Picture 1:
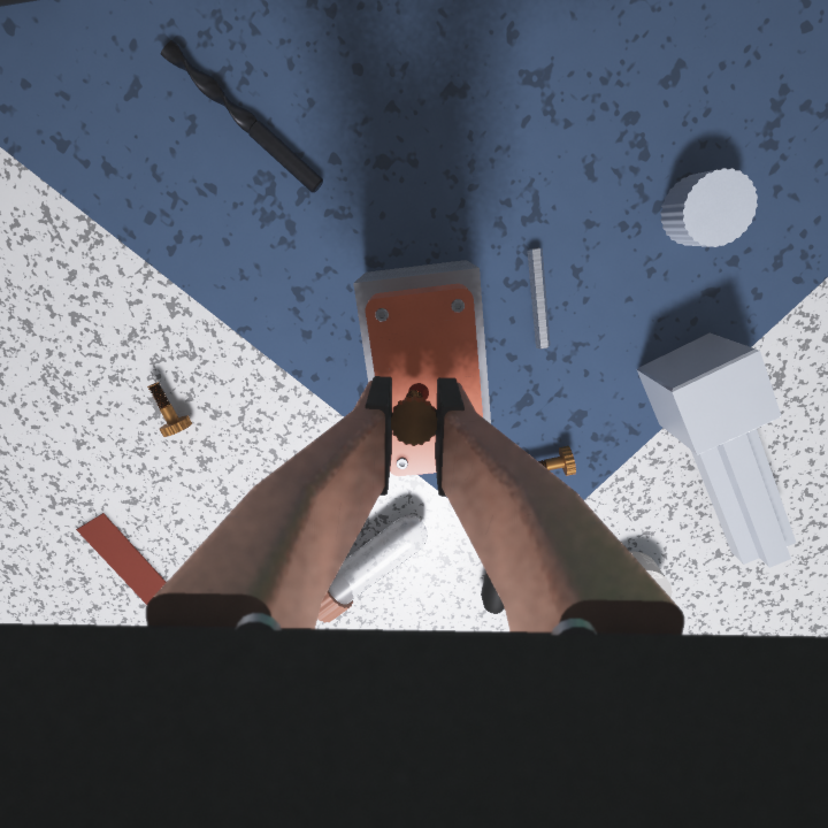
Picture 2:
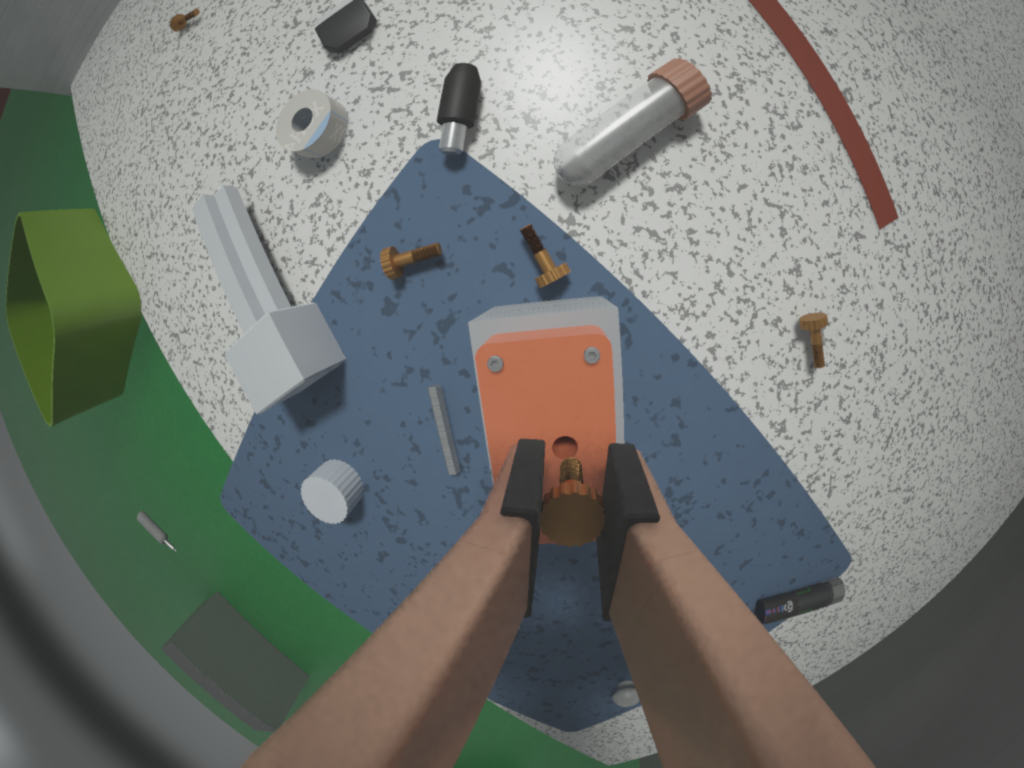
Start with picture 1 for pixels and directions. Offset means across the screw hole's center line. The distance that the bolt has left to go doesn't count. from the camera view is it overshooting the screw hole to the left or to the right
to the left
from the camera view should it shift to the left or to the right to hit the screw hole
to the right
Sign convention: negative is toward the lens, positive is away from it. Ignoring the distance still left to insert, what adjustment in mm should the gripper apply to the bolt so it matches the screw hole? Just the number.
1.1
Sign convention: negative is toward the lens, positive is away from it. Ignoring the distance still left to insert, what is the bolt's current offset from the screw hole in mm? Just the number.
-1.1
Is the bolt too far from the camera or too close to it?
Too close to the camera, by 1.1 mm.
